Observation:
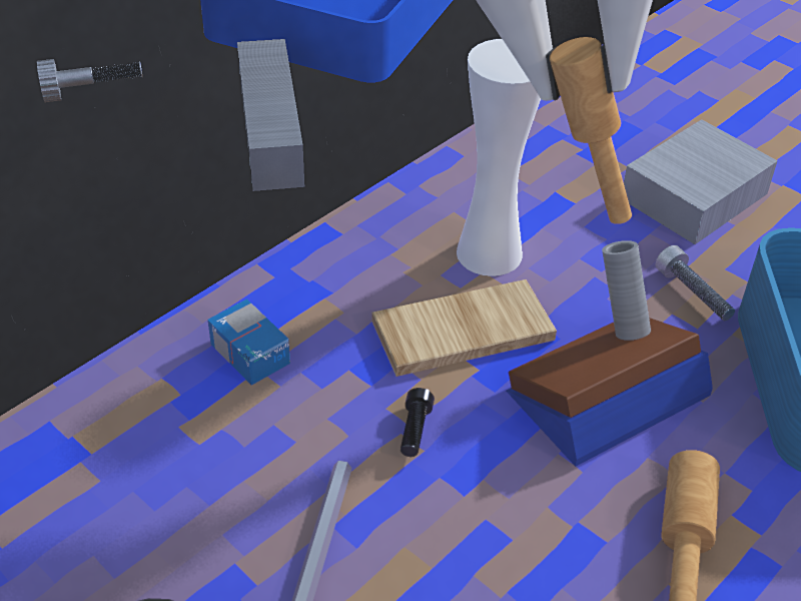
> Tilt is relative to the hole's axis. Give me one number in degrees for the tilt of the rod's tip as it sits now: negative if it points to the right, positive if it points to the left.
-5°

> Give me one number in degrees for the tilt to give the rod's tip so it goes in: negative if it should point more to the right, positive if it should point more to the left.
+5°

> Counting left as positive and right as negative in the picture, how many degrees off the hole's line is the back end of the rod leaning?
5°

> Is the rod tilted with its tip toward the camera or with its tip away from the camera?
It's tilted 17° with its tip away from the camera.

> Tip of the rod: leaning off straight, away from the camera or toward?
Away

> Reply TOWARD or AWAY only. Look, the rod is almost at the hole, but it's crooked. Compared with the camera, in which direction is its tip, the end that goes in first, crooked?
AWAY

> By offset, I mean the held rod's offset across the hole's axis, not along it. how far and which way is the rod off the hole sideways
2.3 mm right

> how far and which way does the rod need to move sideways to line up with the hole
2.3 mm left
